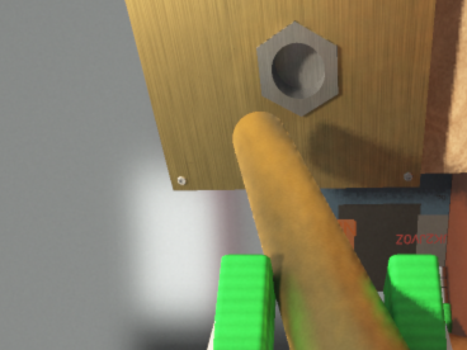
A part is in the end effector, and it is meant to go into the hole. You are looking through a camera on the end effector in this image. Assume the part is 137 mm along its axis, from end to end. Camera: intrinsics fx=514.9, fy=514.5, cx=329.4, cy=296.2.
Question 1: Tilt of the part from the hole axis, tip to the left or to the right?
left

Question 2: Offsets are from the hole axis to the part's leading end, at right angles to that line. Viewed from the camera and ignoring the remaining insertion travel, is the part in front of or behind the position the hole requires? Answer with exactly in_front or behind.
behind

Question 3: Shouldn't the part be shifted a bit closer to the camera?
Yes

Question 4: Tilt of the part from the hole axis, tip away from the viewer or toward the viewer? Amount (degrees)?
away, 9°

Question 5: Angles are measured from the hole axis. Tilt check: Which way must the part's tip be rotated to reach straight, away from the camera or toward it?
The tip must be rotated 9° toward the camera.
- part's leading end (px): (260, 139)
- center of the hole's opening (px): (298, 71)
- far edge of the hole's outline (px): (290, 97)
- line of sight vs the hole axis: 17°
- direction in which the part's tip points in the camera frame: [-0.24, -0.57, 0.79]
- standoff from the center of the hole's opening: 26.6 mm
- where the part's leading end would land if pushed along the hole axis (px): (268, 113)
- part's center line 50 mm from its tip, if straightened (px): (239, 206)
